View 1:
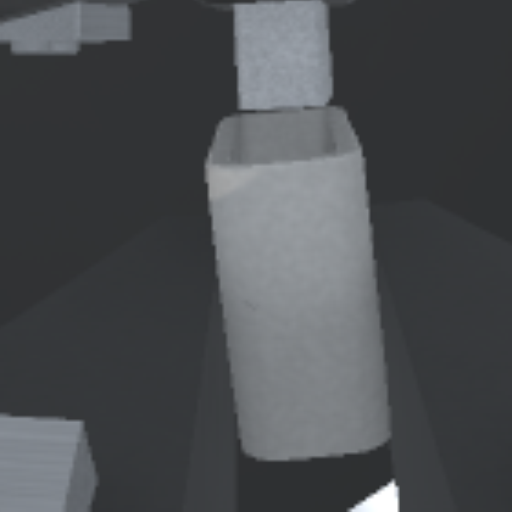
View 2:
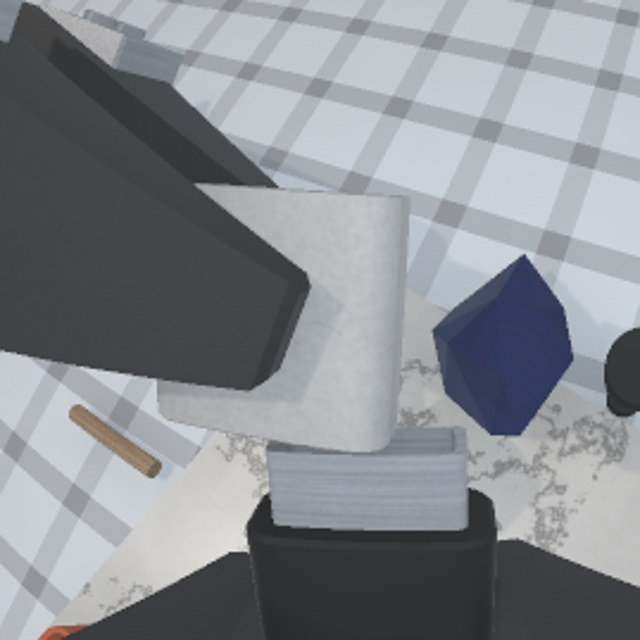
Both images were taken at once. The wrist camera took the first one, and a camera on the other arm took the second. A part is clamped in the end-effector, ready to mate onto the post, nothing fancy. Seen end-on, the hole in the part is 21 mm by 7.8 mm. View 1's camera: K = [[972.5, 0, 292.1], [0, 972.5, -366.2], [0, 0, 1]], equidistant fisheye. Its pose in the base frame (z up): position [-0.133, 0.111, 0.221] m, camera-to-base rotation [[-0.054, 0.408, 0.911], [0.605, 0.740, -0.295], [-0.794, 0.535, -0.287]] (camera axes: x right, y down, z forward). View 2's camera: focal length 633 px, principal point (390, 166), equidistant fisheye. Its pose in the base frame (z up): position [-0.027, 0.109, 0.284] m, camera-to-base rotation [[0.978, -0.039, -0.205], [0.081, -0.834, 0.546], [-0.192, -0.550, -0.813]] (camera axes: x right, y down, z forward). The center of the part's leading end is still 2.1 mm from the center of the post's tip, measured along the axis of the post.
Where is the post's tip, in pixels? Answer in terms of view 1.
(290, 100)
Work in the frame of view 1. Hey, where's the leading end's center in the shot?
(282, 132)
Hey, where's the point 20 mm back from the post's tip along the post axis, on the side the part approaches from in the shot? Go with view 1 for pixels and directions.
(306, 306)
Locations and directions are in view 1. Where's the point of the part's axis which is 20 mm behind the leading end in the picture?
(307, 351)
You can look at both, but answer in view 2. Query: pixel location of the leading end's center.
(276, 420)
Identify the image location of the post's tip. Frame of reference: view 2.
(367, 440)
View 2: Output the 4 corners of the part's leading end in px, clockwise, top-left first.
(147, 417), (195, 387), (401, 417), (383, 458)
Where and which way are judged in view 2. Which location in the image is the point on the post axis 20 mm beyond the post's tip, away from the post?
(358, 249)
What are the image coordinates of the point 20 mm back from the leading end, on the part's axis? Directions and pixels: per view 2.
(282, 230)
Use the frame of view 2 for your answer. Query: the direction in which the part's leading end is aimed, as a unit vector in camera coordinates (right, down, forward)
[-0.06, 1.00, -0.03]
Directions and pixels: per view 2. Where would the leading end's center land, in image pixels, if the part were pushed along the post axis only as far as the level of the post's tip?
(278, 438)
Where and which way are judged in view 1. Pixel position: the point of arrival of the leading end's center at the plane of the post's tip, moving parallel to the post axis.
(280, 107)
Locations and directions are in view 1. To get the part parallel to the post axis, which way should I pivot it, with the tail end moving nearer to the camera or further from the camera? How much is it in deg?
Nearer, 5.1 degrees
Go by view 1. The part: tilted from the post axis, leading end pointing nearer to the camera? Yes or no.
Yes
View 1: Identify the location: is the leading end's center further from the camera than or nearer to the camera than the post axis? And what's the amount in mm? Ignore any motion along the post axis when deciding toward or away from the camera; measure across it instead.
Nearer, 9.3 mm
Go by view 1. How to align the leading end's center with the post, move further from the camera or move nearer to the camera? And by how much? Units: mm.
Further, 9.3 mm
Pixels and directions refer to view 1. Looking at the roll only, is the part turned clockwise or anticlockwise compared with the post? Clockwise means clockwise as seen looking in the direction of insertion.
Clockwise
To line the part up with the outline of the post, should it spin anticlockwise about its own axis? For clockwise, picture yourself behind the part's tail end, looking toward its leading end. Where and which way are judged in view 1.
Yes
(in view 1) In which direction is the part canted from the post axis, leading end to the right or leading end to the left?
Left
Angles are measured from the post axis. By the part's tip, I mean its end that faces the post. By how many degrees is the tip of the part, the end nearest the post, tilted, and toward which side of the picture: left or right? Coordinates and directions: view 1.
2.0° to the left
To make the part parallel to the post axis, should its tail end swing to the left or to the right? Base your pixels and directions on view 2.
Left
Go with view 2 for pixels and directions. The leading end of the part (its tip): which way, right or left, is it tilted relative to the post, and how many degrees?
Left, 5.4°
